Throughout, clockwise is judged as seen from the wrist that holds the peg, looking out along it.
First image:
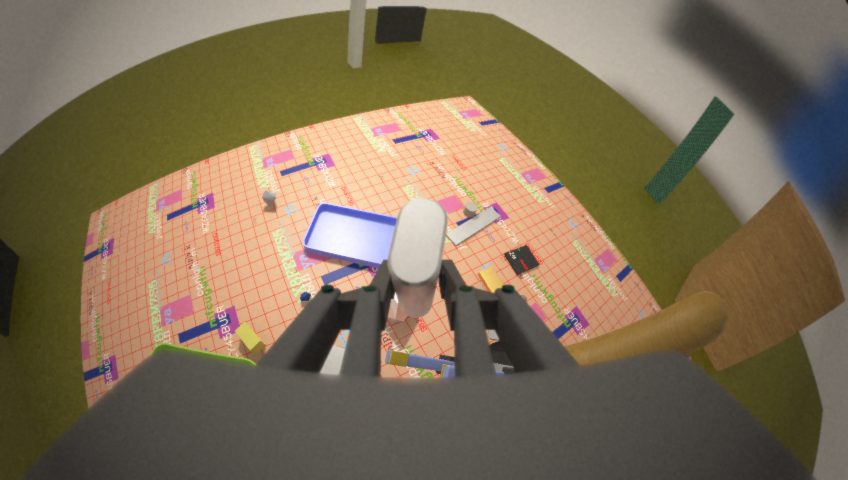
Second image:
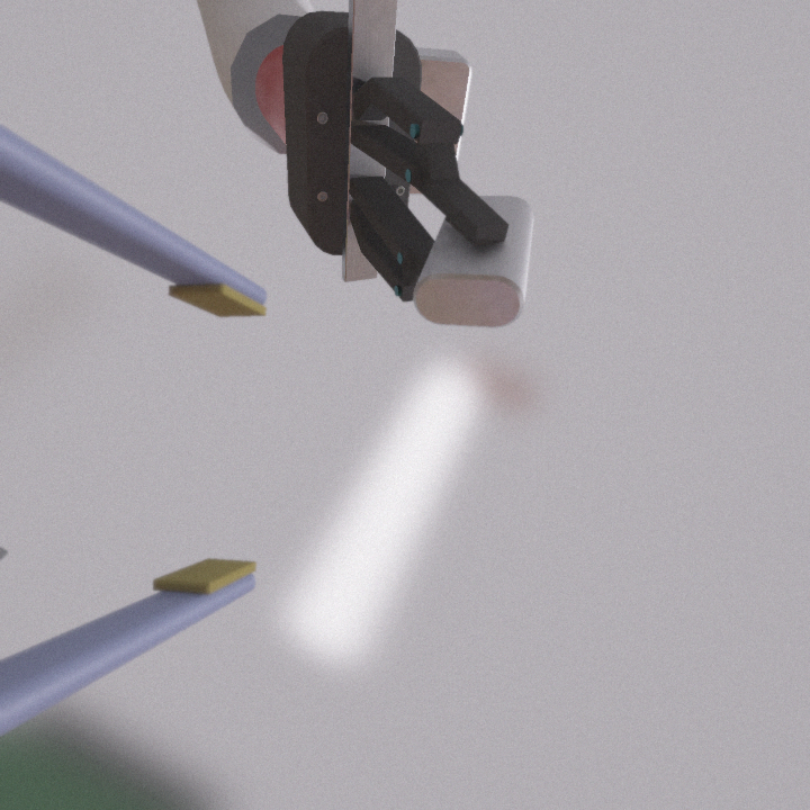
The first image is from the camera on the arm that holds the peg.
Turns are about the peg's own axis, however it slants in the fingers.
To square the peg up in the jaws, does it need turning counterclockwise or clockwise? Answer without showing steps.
Counterclockwise
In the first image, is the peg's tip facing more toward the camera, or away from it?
Away
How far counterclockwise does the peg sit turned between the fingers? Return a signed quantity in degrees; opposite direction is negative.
-10
